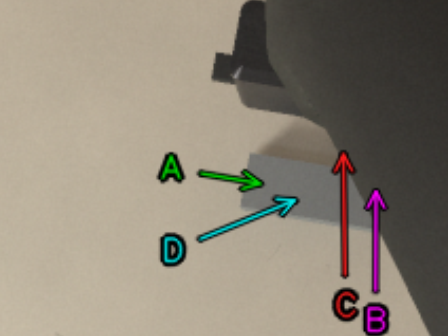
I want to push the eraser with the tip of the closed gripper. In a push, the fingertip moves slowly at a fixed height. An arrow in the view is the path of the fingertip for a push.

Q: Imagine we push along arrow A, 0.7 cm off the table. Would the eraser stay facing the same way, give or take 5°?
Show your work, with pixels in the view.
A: The push goes from [200, 173] to [259, 183].
In the view, it goes mostly right.
The center of mass is at [312, 193].
The push's line passes through the center of mass.
Pushing right, through the center of mass, slides it with almost no turn.
Answer: Yes
